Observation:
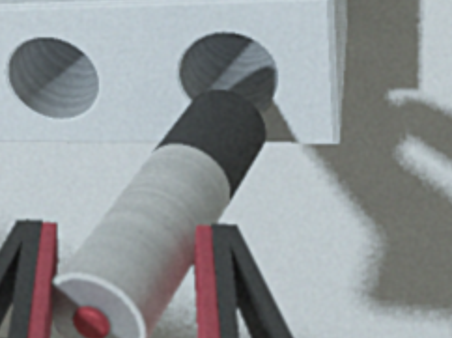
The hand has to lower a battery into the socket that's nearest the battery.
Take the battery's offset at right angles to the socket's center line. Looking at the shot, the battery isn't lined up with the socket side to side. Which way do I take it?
Left
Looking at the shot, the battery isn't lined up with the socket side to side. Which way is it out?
Right
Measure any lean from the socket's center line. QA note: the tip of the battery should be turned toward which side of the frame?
Left
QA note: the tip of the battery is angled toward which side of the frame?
Right
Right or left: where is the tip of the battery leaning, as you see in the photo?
right
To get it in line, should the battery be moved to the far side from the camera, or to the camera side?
To the camera side, 6.3 mm.
